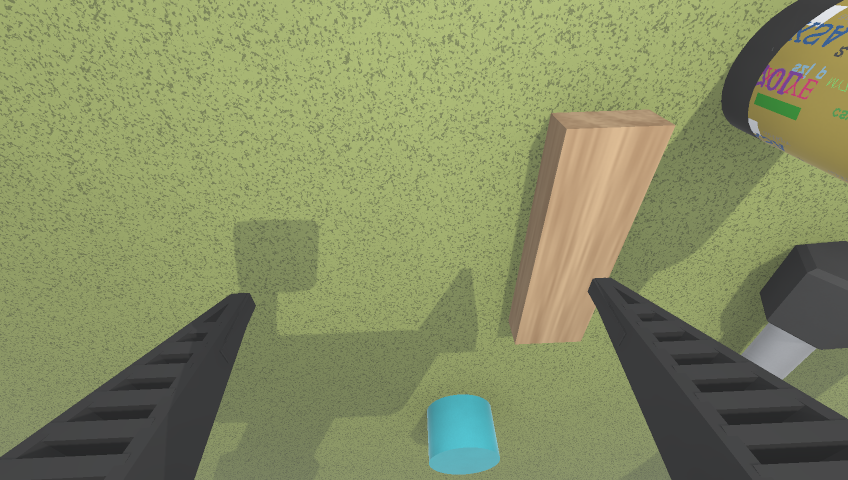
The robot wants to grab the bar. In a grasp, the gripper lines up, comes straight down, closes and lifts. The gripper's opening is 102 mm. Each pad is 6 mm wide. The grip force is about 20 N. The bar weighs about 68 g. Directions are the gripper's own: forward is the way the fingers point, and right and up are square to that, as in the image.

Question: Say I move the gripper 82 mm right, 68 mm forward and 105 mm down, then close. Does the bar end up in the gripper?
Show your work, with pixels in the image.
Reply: Open fingertips: [471, 322] and [626, 315]
Their height above the table: 8 mm
Way in: clear.
The fingers overlap it by 11 mm from their tips.
Width at the pads: 42 mm
Once gripped, the pads press on it head-on.
Weight: about 68 g
Center of mass: [568, 250], 61 mm horizontally from the middle of where it's gripped
The pads can hold that.
Answer: Yes

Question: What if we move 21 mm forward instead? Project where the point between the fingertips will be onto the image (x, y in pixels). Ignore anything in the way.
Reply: [420, 248]

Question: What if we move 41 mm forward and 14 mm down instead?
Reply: [420, 242]
